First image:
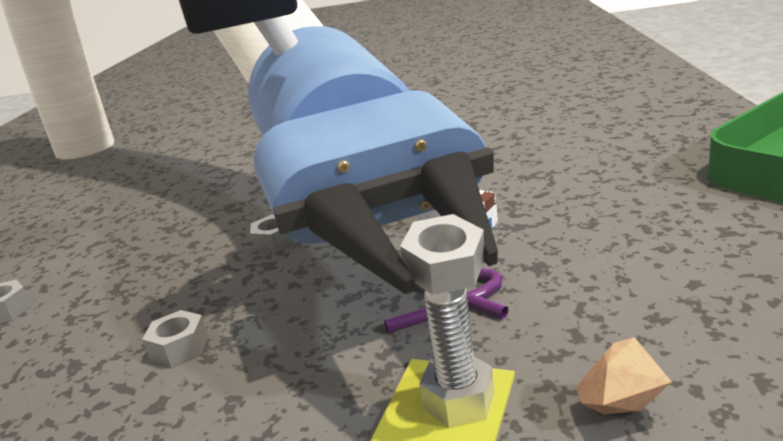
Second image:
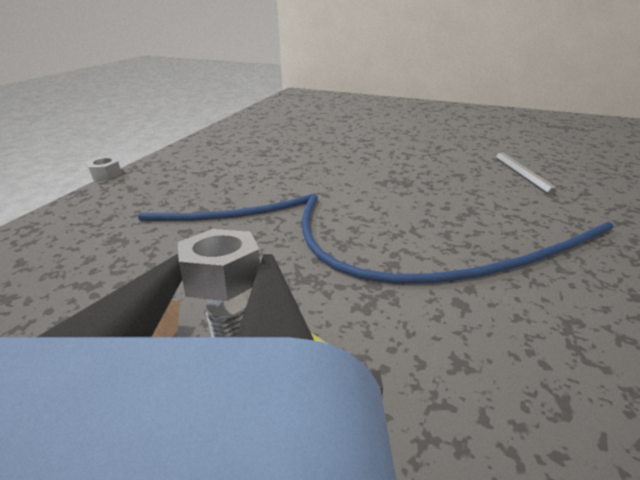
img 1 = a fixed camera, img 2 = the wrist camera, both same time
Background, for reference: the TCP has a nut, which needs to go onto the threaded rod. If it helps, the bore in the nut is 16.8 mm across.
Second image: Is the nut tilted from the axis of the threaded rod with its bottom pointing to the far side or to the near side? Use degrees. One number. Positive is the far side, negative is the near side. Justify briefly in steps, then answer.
Bottom at [221, 279]
10 mm back along its center line: [218, 254]
If it were straight, that would be at [217, 256]
The difference has a component of 2.2 px to the far side
At about 1.64 px/mm, that's 2.2 / 1.64 = 1.3 mm
Its top leans asin(1.3 / 10) = 7° that way, so its bottom points to the near side
So: -7
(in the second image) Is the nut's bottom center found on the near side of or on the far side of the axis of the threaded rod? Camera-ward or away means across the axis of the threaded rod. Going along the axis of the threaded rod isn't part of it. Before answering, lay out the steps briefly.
The second image: bottom at [221, 279], threaded rod at [226, 302]
The first image: bottom at [444, 268], threaded rod at [445, 291]
Let g be the gap along the axis, d the offset away from the second image's camera, and s the offset to the right in the second image
s ≈ 0.0 mm
In the second image it looks 8.3 mm out along the axis: 0.75 g + 0.66 d = 8.3
In the first image it looks 7.9 mm out along the axis: 0.84 g - 0.42 d - 0.34 s = 7.9
Solving: g = 10.0 mm, d = 1.2 mm
So: Far side
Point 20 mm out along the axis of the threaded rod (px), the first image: [439, 243]
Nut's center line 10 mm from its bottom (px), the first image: [442, 246]
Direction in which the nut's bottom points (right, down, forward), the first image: [0.10, 0.82, 0.56]
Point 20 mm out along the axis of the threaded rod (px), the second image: [218, 258]
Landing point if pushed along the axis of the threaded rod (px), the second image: [225, 300]
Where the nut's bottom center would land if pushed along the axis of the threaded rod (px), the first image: [447, 292]
